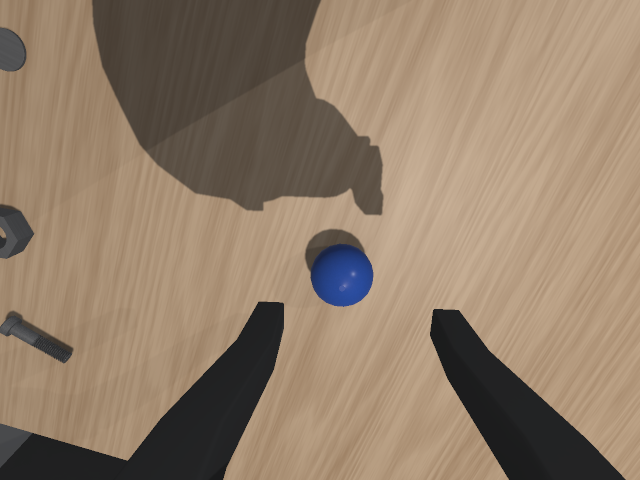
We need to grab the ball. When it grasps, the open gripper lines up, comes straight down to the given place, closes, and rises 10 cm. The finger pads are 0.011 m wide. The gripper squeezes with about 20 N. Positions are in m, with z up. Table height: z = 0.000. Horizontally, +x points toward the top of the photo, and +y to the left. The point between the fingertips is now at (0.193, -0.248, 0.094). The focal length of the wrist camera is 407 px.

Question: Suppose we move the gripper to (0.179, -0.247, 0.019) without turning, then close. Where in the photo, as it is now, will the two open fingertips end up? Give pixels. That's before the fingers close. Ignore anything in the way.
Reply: (298, 271) and (395, 274)

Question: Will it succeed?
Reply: Yes.
